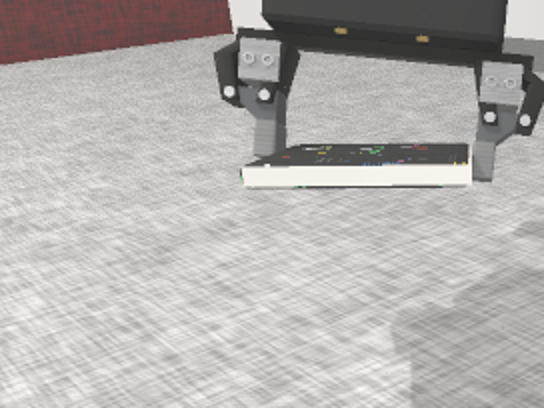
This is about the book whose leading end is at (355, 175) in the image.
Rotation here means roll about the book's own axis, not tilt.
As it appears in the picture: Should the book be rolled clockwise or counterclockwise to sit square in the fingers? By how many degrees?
6° clockwise
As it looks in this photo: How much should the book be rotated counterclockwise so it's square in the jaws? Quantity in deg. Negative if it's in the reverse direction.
-6
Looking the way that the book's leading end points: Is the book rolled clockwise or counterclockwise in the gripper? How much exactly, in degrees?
6° clockwise
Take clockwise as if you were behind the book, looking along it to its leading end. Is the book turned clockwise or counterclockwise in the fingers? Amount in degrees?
6° clockwise
